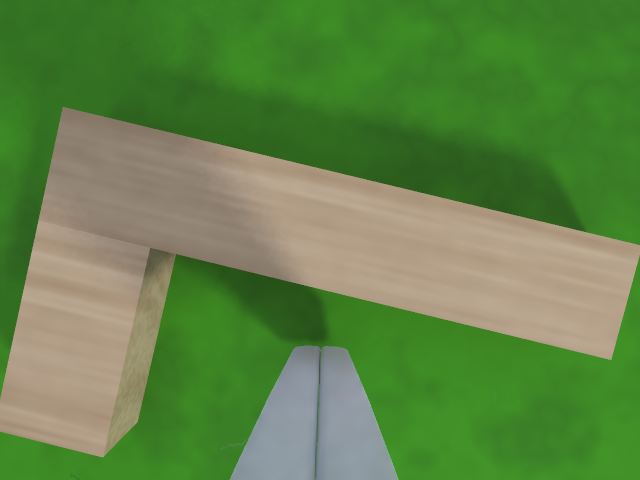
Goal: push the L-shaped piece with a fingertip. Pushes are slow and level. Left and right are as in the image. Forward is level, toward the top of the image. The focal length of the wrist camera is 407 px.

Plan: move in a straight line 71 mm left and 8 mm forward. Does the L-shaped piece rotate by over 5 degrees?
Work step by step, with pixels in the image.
The push goes from (320, 357) to (39, 323).
In the image, it goes mostly left.
The center of mass is at (268, 259).
The push's line passes below the center of mass.
Pushing left, below the center of mass, turns it clockwise.
Answer: Yes.

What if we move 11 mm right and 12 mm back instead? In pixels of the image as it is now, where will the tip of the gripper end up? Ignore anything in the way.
(364, 405)
